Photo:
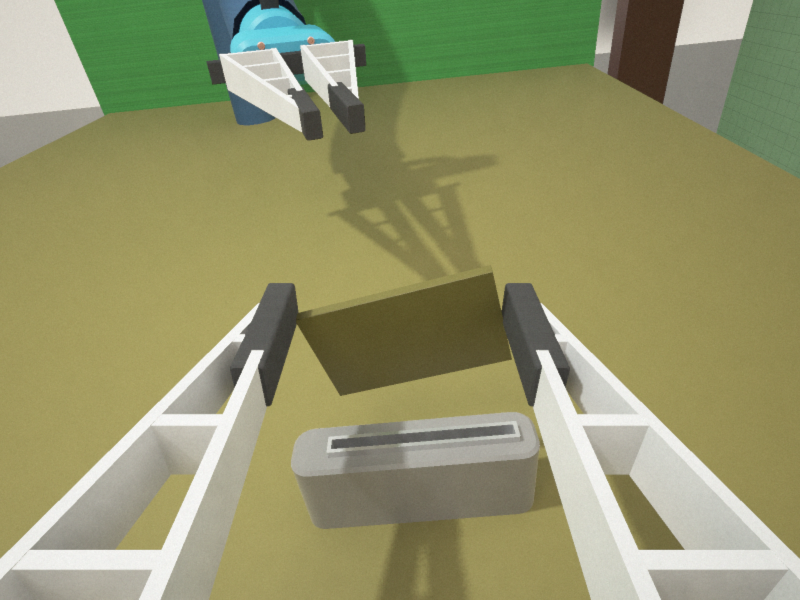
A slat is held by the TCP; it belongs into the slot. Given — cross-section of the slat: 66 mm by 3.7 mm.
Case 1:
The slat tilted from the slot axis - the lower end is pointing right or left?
right

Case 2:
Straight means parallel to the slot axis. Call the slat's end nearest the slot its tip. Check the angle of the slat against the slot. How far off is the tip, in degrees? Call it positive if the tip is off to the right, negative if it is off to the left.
+11°

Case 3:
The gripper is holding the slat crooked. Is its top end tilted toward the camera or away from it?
toward

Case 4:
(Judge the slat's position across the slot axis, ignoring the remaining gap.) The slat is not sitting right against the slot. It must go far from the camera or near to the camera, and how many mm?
Near to the camera, by 16.9 mm.

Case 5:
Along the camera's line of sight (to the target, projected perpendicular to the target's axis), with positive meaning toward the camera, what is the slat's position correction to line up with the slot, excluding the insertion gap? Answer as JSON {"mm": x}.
{"mm": 16.9}

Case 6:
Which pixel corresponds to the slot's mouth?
[422, 436]

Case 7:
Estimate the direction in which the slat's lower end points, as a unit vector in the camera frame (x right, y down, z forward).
[0.29, 0.73, 0.62]

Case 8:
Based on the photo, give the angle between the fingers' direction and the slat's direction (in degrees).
83

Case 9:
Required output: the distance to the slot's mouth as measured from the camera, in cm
18.0 cm

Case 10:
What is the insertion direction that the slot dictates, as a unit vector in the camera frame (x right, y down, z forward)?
[0.10, 0.81, 0.57]

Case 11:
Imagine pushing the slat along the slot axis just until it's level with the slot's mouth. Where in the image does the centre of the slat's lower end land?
[425, 401]

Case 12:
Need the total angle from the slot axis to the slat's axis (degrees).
12
